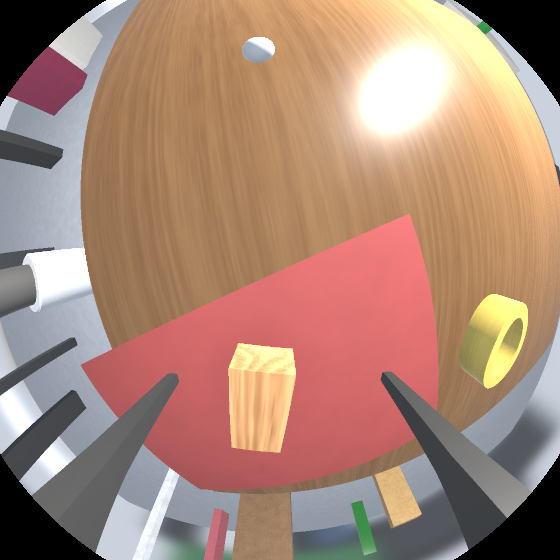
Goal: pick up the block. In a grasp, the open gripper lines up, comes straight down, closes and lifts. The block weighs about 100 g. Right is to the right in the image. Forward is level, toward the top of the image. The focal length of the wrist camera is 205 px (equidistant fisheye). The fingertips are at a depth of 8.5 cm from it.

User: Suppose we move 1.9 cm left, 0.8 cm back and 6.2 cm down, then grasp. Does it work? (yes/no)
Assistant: no
